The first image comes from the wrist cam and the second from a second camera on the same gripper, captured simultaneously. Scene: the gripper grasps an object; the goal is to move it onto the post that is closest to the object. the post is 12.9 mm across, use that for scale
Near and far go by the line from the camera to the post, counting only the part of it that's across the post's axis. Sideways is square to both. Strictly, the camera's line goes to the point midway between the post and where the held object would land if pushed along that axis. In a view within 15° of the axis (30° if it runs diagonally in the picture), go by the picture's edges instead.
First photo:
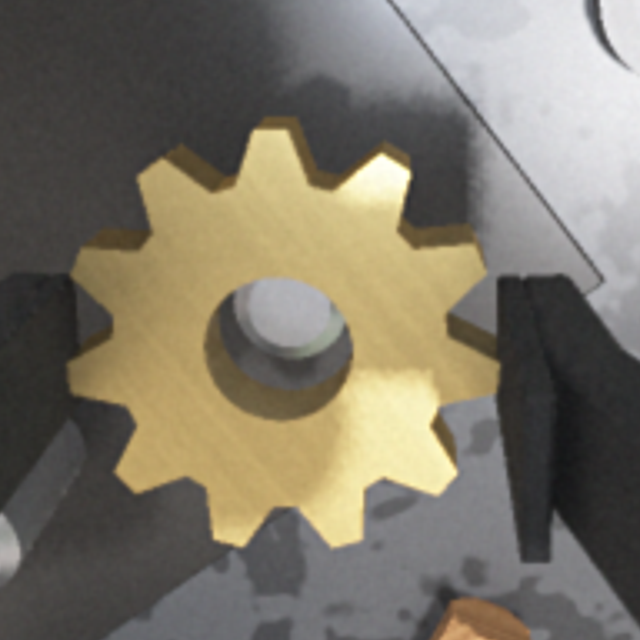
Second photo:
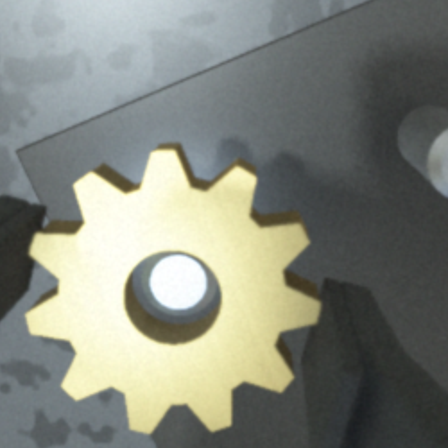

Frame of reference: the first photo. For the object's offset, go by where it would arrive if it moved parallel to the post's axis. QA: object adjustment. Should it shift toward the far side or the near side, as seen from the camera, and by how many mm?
Near side, 1.1 mm
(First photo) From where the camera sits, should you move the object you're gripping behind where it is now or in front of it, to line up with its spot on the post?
In front
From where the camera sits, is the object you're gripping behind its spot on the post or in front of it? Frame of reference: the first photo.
Behind
